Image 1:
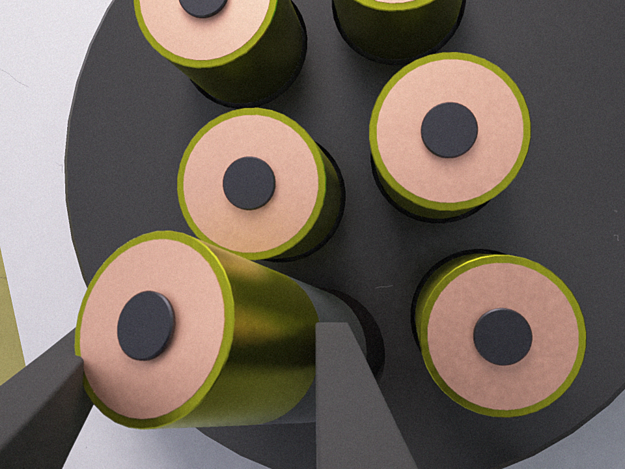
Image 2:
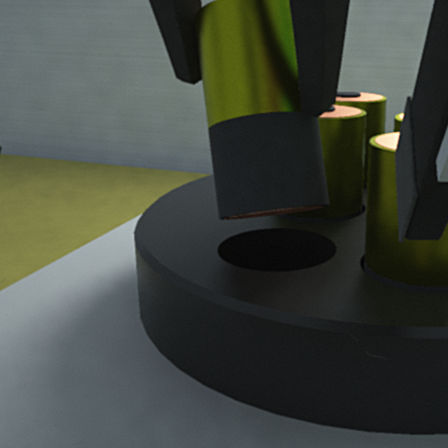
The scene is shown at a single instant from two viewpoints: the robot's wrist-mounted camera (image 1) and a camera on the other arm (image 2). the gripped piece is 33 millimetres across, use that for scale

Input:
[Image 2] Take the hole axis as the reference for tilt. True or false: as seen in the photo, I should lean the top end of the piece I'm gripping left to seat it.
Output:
False
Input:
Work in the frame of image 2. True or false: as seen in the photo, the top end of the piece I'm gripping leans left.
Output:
True
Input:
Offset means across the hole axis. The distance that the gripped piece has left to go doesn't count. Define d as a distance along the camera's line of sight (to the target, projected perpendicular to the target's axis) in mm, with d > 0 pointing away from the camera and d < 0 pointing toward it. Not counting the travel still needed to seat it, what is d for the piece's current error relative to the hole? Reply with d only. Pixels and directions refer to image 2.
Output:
2.4
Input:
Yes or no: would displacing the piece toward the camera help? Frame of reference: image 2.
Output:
Yes
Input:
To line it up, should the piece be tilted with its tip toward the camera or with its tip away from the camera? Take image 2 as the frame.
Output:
Tilt it 21° with its tip away from the camera.
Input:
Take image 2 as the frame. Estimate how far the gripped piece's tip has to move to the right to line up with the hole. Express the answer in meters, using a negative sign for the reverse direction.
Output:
0.0008
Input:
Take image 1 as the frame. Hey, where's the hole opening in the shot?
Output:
[318, 353]
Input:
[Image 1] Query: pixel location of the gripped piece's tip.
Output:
[305, 354]
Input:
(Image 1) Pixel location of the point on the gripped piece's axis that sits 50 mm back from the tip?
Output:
[187, 332]
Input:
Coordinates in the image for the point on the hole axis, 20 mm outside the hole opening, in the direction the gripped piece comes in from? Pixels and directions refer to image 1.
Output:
[307, 367]
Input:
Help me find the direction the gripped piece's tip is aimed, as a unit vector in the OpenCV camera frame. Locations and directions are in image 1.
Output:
[0.42, 0.24, 0.87]
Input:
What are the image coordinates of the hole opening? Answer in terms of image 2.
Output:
[277, 247]
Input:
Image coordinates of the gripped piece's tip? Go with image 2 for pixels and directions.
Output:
[274, 213]
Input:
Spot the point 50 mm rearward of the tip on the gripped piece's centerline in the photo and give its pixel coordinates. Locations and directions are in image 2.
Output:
[253, 49]
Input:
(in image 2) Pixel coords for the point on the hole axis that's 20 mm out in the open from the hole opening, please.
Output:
[277, 183]
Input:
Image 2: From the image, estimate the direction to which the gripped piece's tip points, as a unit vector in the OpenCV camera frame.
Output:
[0.13, 0.99, -0.06]
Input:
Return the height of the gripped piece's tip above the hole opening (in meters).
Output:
0.0102 m
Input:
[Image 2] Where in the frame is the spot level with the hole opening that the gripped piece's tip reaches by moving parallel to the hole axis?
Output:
[274, 245]
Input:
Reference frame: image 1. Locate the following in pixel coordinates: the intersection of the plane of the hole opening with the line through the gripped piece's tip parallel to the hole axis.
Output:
[311, 347]
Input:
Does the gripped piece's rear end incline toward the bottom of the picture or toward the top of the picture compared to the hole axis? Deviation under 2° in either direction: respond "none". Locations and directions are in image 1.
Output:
Up
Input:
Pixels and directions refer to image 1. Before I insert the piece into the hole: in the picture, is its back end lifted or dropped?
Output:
Lifted
